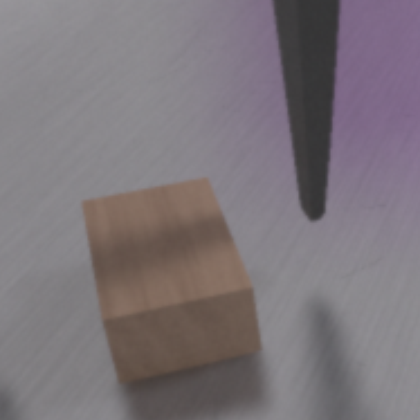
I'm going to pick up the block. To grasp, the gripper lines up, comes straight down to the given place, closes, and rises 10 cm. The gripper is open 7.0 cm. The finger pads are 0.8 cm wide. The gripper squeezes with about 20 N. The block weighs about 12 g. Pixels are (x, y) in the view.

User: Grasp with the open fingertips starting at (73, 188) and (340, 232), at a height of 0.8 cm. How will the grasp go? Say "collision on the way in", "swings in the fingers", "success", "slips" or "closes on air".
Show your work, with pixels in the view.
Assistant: Way in: clear.
The fingers overlap it by 0.7 cm from their tips.
They meet a corner or a slope.
That's too steep for friction to hold.
Answer: slips
